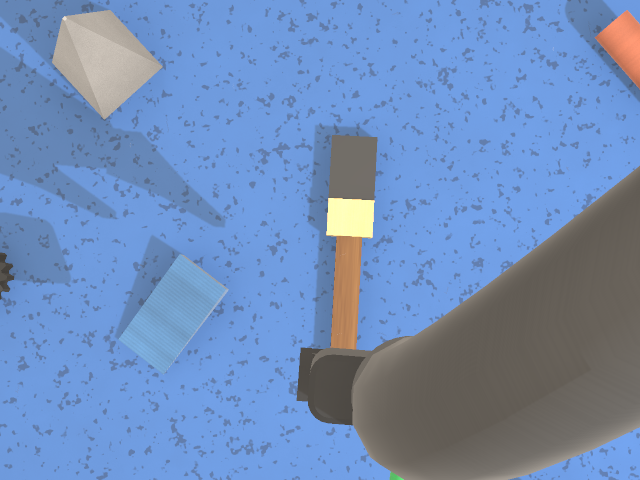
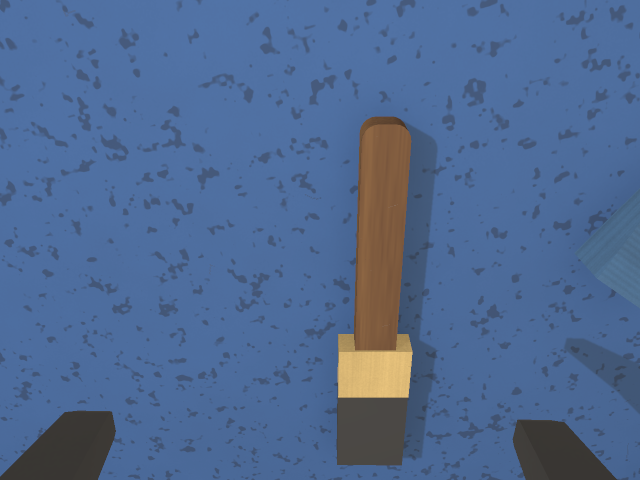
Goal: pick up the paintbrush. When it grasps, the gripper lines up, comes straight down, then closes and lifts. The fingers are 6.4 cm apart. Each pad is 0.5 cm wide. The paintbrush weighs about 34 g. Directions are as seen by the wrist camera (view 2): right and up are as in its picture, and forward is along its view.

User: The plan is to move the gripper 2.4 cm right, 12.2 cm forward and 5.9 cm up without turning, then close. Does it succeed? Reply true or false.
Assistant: true
